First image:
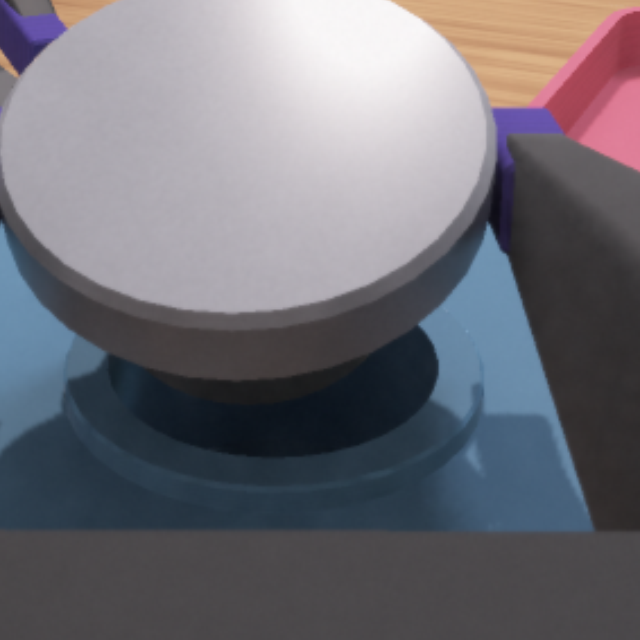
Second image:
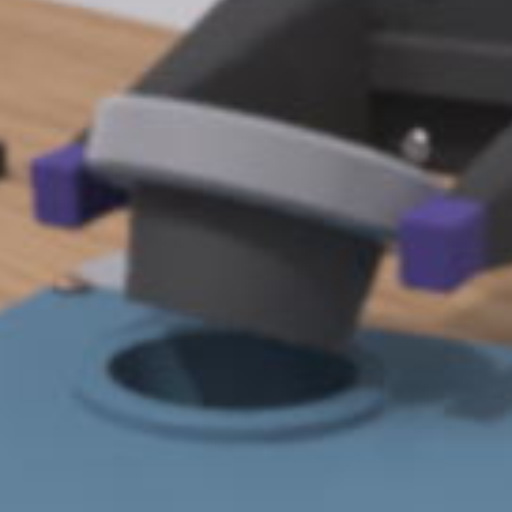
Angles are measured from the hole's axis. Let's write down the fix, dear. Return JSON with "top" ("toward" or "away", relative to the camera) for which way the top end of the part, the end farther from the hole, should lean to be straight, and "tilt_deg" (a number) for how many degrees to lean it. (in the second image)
{"top": "toward", "tilt_deg": 17}
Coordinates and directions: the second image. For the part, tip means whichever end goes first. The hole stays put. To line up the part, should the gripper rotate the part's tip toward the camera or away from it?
Rotate the tip 17° away from the camera.
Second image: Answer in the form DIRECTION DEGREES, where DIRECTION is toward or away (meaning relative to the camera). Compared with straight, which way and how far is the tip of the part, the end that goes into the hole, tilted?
toward 17
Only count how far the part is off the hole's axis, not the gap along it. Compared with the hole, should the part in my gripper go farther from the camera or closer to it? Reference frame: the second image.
It should go farther from the camera.
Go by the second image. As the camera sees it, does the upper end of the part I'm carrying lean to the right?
Yes
